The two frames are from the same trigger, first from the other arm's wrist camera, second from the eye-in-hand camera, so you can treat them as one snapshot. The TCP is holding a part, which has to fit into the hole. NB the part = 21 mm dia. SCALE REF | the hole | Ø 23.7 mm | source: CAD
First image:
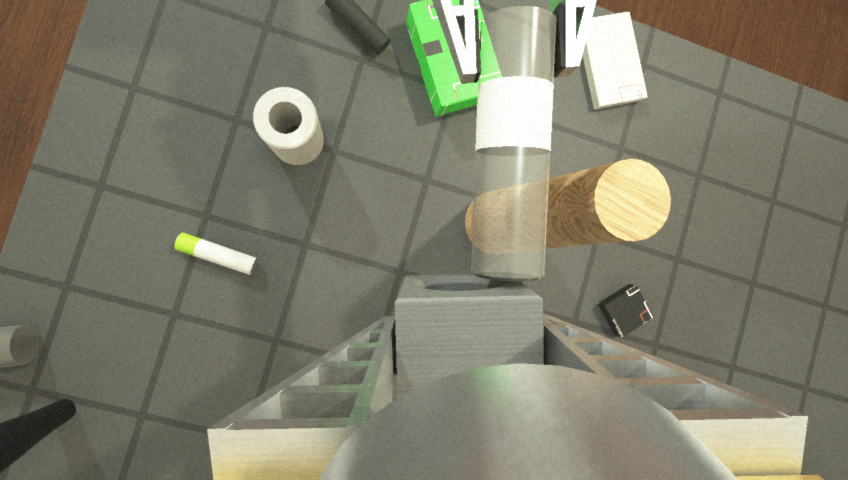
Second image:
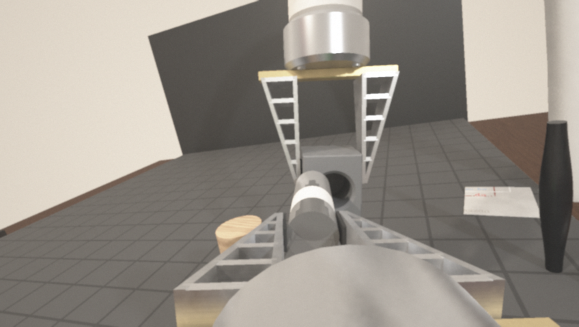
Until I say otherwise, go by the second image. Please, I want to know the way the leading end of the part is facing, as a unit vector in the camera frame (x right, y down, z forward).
[0.09, -0.19, 0.98]

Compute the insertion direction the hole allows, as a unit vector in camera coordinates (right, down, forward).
[0.03, -0.19, 0.98]

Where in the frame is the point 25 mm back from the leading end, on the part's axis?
(312, 199)

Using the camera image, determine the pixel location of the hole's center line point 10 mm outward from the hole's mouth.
(336, 196)

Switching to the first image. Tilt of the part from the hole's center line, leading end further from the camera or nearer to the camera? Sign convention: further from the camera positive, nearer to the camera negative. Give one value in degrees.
-1

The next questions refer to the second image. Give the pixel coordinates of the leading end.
(312, 186)

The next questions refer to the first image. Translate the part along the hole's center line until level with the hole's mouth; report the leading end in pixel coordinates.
(507, 283)

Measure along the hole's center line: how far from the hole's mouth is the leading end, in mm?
2.2 mm

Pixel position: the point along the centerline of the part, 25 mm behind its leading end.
(510, 190)

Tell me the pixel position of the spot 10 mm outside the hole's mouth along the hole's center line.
(458, 249)

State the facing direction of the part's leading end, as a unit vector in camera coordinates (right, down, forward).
[-0.03, 1.00, 0.05]

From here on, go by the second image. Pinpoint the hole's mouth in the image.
(333, 191)

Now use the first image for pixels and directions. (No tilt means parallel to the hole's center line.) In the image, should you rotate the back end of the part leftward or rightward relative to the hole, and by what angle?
Leftward, 3°

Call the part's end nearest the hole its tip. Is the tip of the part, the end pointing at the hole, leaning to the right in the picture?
No

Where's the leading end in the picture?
(506, 276)

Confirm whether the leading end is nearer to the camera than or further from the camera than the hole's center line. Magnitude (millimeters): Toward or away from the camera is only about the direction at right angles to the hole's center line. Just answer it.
2.9 mm nearer

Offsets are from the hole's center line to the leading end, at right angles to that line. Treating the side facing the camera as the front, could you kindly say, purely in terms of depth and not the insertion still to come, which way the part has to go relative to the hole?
Toward the back

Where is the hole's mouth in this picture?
(459, 282)

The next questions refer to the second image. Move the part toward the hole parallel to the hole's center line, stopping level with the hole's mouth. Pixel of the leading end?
(312, 185)

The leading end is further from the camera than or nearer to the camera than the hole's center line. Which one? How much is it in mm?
8.3 mm nearer
